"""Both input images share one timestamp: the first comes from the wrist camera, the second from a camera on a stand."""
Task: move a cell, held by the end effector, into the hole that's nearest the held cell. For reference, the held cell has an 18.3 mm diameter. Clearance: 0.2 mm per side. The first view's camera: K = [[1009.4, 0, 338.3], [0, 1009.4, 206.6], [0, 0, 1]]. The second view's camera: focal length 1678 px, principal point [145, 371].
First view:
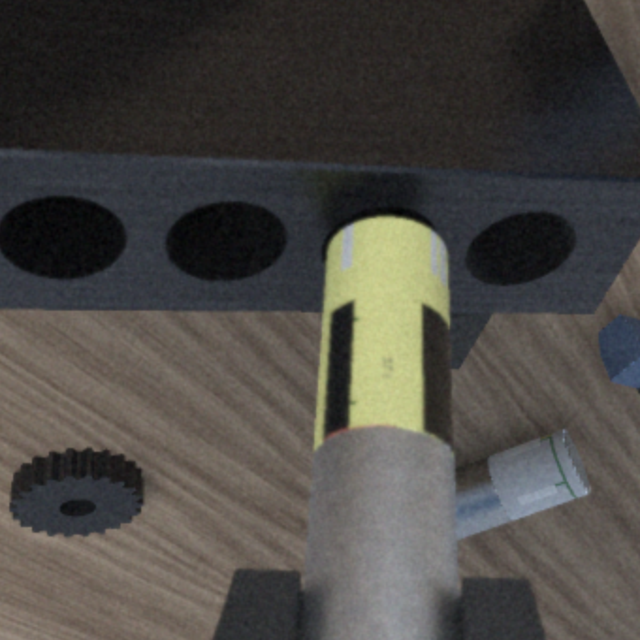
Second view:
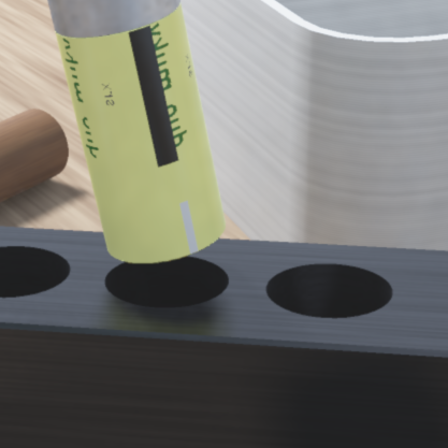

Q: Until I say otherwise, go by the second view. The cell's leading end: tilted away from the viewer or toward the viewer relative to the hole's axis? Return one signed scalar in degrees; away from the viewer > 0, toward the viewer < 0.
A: 0
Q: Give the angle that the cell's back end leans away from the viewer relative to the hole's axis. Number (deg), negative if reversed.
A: 0
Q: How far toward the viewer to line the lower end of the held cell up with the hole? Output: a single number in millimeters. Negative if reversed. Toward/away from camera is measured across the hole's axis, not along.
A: 4.0
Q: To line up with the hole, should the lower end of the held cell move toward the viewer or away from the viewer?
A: toward
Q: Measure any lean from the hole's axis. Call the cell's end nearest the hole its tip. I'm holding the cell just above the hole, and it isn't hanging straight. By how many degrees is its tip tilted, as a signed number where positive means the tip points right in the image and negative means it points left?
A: 11°
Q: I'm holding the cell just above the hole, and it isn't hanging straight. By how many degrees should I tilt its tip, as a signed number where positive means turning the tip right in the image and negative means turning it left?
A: -11°
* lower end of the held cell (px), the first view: [387, 255]
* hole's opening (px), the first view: [379, 246]
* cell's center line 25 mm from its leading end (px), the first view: [384, 395]
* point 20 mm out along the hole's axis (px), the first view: [402, 349]
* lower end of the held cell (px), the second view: [166, 237]
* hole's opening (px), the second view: [166, 280]
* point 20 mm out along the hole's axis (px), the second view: [165, 155]
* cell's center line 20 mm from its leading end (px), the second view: [139, 114]
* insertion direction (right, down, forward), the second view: [0.02, 0.88, 0.48]
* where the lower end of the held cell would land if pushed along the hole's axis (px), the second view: [167, 269]
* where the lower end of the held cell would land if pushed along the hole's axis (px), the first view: [381, 230]
